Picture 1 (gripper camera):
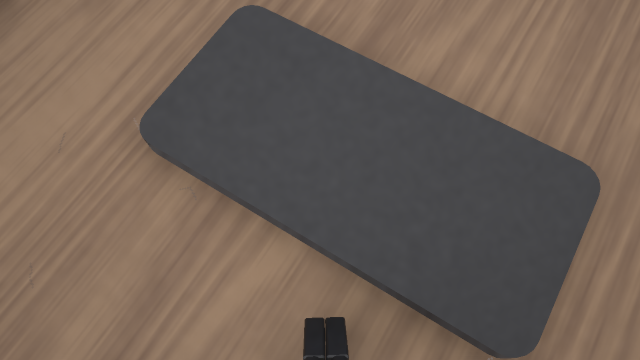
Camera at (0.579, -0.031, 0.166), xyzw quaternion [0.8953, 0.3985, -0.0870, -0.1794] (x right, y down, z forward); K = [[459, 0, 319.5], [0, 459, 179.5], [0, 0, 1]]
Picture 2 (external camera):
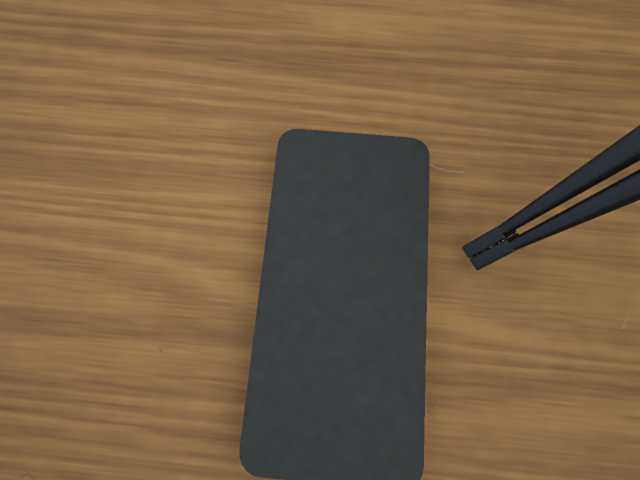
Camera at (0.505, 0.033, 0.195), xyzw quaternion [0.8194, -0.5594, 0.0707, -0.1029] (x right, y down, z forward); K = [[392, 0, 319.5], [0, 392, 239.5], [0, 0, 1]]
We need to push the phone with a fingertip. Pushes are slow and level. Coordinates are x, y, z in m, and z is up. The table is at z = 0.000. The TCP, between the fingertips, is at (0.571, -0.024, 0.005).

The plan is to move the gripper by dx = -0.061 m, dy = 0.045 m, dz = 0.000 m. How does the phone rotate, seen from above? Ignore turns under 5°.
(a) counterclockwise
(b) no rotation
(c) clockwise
c
